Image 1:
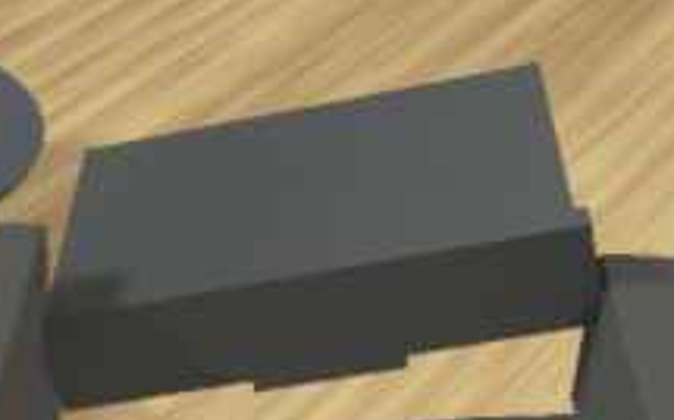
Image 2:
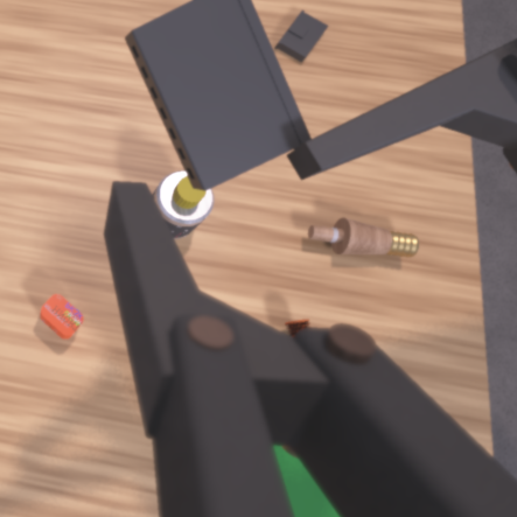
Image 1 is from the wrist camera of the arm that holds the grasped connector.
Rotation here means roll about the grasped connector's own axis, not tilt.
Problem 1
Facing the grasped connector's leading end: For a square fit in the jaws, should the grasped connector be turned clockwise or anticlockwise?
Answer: anticlockwise

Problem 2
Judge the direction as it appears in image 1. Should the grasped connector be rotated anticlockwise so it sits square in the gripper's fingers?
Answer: no

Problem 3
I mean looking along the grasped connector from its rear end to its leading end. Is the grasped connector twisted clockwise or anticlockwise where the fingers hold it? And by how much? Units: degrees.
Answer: 16° anticlockwise

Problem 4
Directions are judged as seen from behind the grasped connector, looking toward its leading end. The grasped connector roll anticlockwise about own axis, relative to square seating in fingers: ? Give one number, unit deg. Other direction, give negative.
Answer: 16
